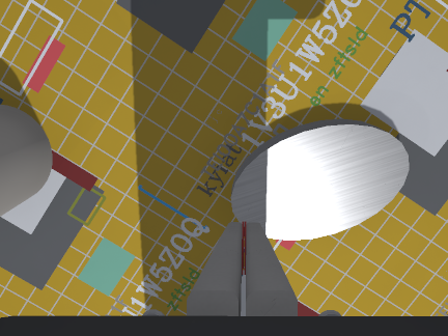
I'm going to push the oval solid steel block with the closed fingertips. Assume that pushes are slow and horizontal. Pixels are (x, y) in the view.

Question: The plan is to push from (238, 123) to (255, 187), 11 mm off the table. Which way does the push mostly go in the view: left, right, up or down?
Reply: down

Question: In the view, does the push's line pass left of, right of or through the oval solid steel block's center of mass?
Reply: Left of it

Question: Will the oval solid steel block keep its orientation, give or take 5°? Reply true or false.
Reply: false
